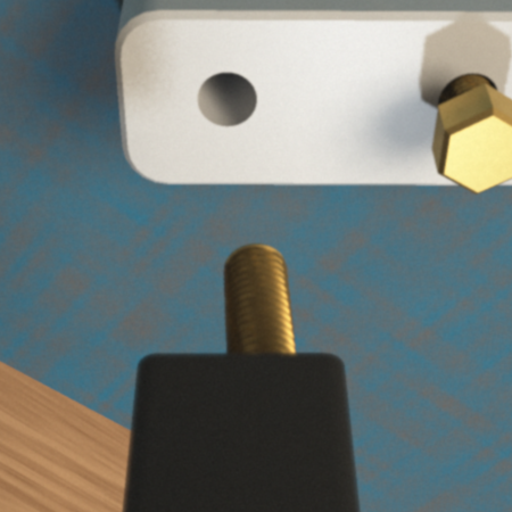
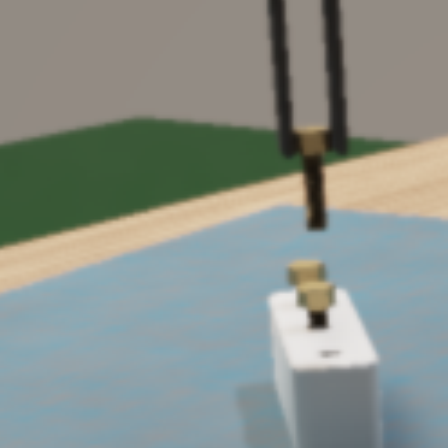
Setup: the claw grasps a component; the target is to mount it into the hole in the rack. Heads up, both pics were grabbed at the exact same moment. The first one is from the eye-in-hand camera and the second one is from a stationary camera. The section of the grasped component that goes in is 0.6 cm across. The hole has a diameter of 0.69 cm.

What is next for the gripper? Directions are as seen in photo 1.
Move the component 2.9 mm left and 0.5 mm to the far side. Then guide it straight in.
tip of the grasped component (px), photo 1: [255, 267]
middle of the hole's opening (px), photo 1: [227, 99]
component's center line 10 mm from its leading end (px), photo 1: [260, 339]
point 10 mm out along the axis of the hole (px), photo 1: [226, 145]
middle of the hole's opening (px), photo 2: [328, 353]
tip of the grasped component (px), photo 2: [317, 229]
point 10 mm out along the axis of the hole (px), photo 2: [326, 316]
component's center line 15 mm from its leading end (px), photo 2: [313, 170]
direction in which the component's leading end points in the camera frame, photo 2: [0.01, 0.96, 0.28]
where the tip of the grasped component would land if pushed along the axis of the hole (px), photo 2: [325, 350]
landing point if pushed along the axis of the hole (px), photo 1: [252, 95]
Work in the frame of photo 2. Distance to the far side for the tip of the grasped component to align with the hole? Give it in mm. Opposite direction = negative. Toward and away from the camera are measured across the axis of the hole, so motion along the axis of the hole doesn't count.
-2.8
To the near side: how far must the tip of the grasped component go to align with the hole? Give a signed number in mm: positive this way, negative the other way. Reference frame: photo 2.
2.8
